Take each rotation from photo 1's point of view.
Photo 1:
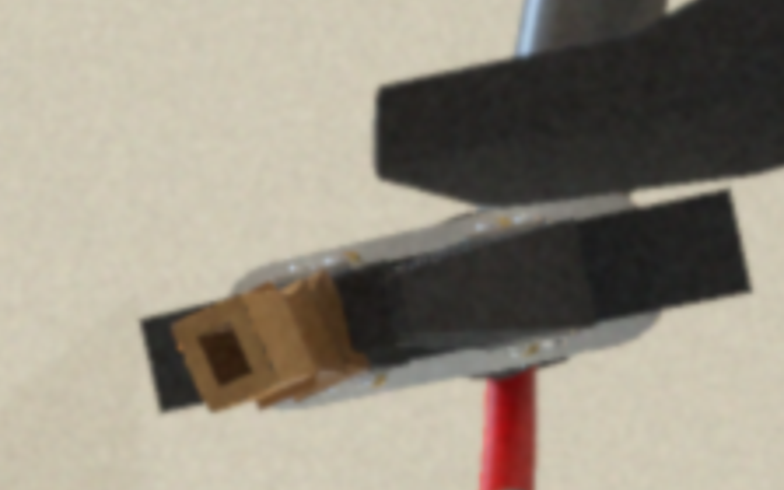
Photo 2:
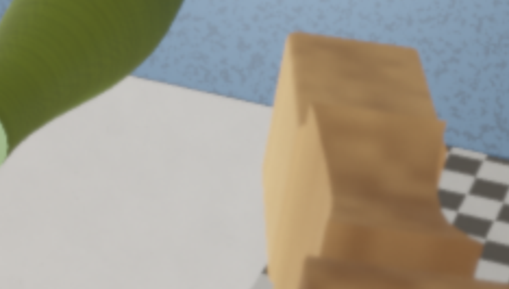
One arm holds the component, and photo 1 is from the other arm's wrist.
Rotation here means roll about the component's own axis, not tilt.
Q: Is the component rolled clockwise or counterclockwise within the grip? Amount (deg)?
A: 12 degrees counterclockwise
